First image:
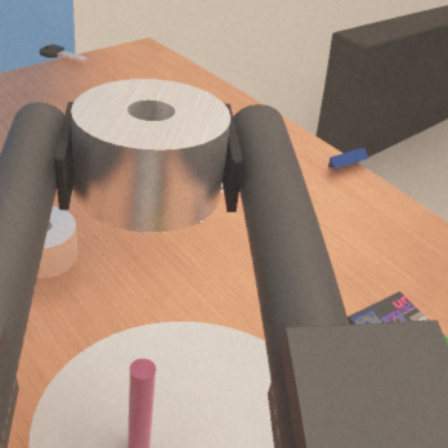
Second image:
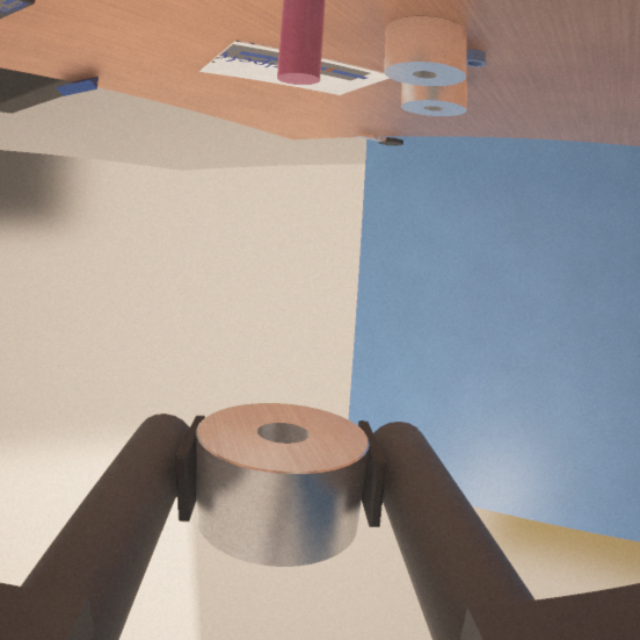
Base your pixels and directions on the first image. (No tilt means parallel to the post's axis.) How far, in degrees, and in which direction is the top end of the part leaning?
2° to the right
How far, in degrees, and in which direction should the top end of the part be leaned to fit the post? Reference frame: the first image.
2° to the left
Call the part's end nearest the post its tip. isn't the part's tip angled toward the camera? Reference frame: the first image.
yes
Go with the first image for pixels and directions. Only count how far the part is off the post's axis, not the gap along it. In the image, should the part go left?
No
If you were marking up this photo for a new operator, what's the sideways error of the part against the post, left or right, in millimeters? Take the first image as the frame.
Left, 0.6 mm
